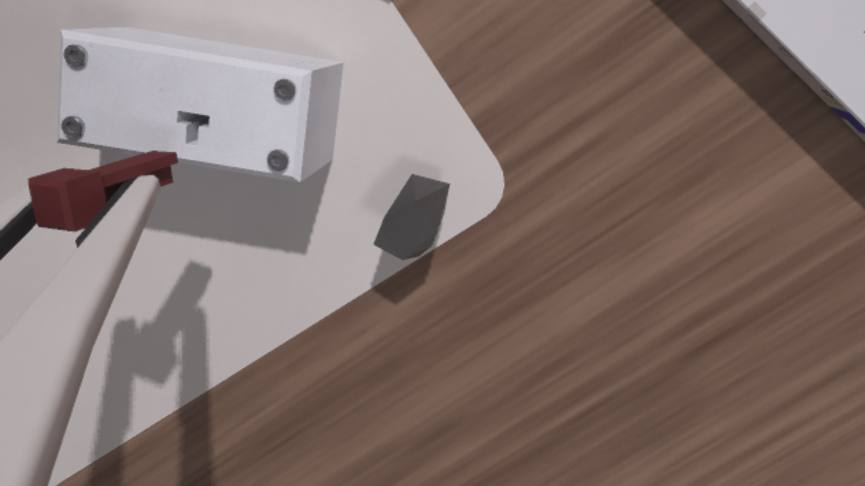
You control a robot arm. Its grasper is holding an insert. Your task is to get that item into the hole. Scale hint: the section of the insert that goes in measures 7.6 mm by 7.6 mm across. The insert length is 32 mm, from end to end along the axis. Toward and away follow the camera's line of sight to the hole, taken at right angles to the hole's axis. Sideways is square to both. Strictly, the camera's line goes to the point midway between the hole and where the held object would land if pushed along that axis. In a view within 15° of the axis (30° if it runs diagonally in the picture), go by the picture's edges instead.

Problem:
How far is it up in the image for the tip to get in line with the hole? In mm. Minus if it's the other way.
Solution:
+6.3

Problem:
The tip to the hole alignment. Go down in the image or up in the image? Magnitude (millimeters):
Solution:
6.3 mm up

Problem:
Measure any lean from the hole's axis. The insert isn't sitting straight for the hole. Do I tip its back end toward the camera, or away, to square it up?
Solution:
Toward

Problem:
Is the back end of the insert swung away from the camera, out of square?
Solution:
Yes

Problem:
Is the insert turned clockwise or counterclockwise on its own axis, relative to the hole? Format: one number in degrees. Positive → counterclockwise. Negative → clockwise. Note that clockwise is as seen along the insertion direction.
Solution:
+11

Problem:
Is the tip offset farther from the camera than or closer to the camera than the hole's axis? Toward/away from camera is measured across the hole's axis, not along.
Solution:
Farther

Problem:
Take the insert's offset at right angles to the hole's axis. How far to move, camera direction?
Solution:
3.3 mm toward the camera.

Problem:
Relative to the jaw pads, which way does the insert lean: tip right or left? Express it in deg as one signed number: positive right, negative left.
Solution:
+29
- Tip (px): [168, 166]
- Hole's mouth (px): [192, 129]
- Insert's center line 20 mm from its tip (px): [96, 190]
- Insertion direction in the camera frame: [0.03, -0.21, 0.98]
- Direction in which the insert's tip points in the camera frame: [0.38, -0.26, 0.89]
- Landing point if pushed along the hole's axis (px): [191, 156]
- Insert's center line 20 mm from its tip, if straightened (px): [123, 185]
